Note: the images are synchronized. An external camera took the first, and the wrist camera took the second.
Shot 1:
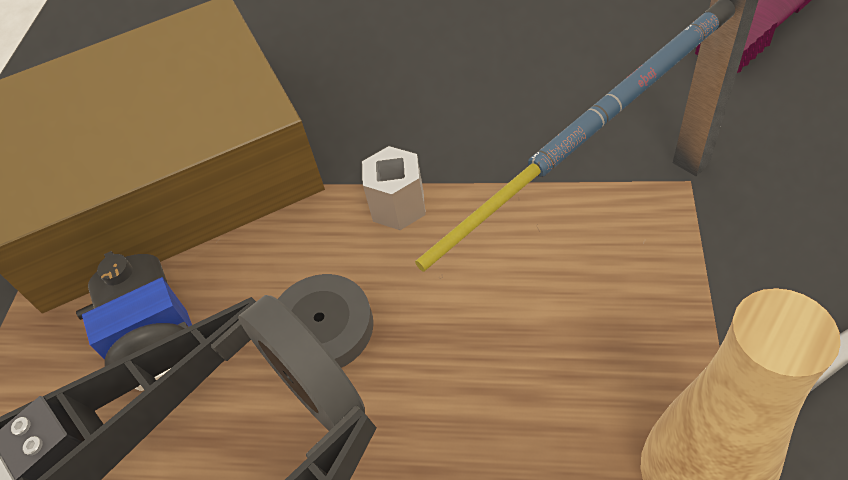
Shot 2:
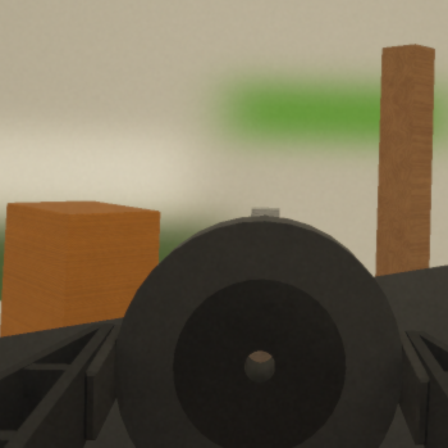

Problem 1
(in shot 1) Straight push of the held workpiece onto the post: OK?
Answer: Yes. It's lined up and straight, so slide it straight on.
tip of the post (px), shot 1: [419, 266]
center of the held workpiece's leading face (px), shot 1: [315, 353]
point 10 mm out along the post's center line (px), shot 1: [395, 286]
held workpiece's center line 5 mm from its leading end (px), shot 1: [301, 365]
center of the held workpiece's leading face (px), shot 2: [260, 348]
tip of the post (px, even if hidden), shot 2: [262, 297]
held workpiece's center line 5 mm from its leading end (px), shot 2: [260, 357]
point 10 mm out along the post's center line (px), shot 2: [262, 307]
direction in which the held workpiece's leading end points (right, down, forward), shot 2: [-0.05, 0.04, 1.00]
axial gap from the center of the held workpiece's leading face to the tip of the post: 41.1 mm
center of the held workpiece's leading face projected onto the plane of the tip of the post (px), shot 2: [262, 296]
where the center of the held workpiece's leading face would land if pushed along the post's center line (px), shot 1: [419, 265]
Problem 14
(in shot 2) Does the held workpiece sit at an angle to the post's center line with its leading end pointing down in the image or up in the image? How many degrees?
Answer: 0°
